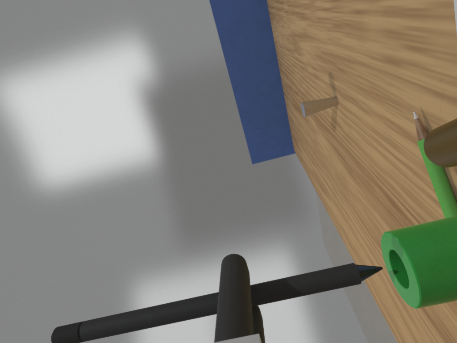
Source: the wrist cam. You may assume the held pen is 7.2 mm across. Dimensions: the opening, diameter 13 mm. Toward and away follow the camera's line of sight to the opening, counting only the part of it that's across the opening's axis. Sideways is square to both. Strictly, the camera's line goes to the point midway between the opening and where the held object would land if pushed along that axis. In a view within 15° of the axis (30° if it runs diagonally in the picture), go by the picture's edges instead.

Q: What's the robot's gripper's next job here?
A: It's lined up and straight, so push it straight in.
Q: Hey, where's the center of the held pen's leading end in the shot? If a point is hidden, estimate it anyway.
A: (382, 267)
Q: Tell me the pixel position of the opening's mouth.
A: (398, 268)
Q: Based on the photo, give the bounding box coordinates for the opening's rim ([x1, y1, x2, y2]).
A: [388, 249, 408, 288]
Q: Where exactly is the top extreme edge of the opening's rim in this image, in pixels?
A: (390, 249)
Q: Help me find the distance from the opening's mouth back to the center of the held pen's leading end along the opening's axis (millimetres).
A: 4.8 mm
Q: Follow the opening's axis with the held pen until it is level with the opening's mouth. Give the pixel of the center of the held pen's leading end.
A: (396, 264)
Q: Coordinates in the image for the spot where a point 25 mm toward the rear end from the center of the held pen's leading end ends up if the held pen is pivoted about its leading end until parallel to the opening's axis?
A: (311, 282)
